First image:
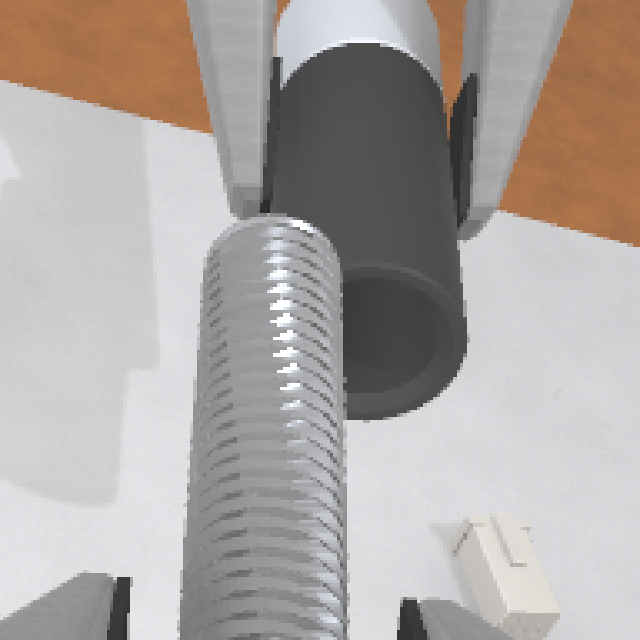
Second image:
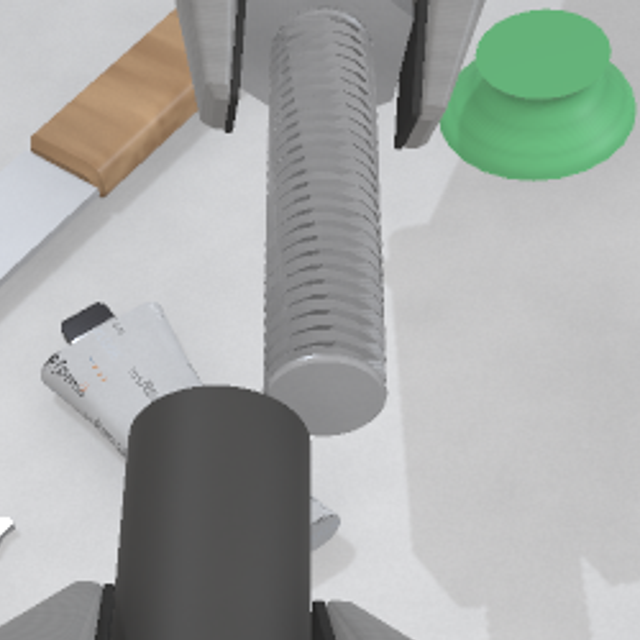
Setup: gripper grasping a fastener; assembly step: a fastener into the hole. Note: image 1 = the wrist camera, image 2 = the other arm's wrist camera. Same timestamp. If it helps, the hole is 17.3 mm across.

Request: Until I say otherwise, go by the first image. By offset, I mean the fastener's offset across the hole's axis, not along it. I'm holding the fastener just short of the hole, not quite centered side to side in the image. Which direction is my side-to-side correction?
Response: Rightward.
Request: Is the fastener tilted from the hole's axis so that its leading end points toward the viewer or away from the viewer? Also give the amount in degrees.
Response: 0°
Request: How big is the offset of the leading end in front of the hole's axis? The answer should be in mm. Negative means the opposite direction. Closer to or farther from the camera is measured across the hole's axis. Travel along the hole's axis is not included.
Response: 11.6
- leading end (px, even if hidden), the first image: (272, 269)
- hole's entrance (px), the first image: (366, 347)
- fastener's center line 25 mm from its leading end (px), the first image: (268, 417)
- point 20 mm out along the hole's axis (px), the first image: (370, 463)
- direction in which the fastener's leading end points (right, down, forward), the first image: [0.03, -0.77, 0.64]
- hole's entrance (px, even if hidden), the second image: (219, 442)
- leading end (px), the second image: (324, 400)
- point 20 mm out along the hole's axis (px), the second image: (224, 327)
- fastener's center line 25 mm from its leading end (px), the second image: (323, 255)
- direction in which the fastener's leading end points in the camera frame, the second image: [-0.04, 0.87, -0.49]
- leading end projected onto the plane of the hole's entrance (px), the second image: (324, 401)
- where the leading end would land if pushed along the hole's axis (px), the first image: (272, 268)
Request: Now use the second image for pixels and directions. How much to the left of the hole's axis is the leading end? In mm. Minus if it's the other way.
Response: -13.4
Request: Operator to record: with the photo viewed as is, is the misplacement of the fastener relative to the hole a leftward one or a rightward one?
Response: Rightward
